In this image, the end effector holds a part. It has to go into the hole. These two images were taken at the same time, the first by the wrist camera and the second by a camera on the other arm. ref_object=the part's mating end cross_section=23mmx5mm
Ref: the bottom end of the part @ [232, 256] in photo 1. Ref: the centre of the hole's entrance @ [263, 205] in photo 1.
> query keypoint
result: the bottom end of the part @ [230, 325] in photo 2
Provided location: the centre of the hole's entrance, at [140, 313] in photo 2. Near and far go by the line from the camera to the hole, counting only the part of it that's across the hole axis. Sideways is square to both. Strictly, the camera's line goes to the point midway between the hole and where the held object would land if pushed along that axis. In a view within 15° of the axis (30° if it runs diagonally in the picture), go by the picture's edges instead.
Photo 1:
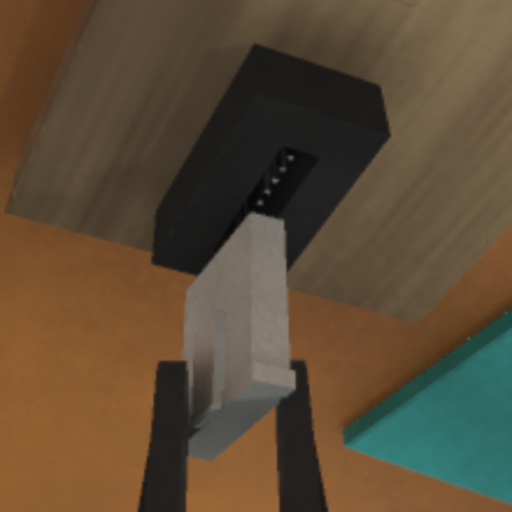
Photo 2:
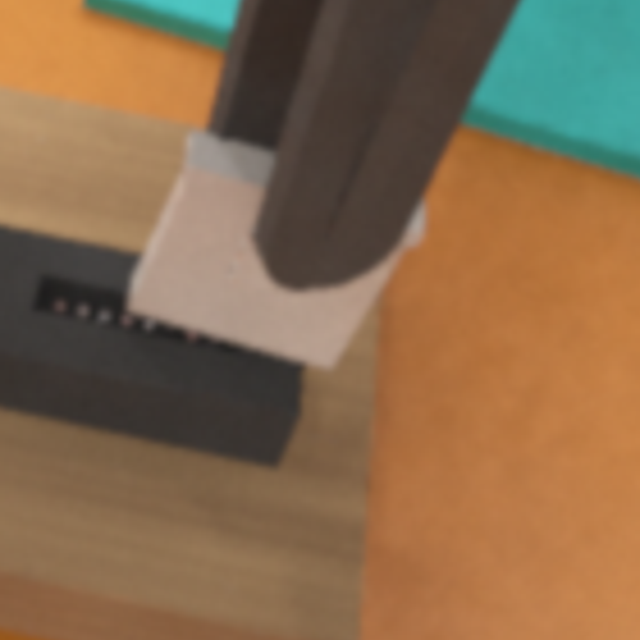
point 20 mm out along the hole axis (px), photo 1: [269, 339]
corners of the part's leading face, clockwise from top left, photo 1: [250, 210], [284, 219], [216, 296], [186, 289]
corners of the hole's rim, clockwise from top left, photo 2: [40, 273], [247, 317], [243, 354], [32, 309]
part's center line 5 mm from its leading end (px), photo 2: [246, 295]
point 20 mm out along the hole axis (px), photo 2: [178, 187]
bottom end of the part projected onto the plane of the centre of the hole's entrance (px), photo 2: [226, 334]
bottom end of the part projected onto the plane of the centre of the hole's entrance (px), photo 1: [232, 246]
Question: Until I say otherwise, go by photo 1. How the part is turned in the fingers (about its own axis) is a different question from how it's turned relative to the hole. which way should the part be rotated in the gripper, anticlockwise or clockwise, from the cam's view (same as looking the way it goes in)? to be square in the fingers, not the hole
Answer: anticlockwise
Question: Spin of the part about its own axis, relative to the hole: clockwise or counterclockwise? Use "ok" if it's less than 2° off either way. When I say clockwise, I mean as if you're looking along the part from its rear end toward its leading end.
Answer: ok
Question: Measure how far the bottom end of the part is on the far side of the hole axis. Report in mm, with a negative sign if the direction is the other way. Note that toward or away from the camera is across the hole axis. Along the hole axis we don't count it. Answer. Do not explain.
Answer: 8.6
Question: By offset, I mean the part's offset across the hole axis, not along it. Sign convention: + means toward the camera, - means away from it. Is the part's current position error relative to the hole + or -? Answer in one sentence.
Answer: The error is -.
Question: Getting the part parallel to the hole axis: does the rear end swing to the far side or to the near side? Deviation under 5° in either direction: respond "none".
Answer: near side
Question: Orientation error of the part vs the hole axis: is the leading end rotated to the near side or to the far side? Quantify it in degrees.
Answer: near side, 6.3°
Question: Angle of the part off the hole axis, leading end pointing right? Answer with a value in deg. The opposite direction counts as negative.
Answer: 0.9
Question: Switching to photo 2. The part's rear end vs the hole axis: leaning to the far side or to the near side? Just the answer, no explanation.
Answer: far side
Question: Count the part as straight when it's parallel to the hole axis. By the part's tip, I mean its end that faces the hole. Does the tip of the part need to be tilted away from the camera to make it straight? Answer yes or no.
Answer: yes
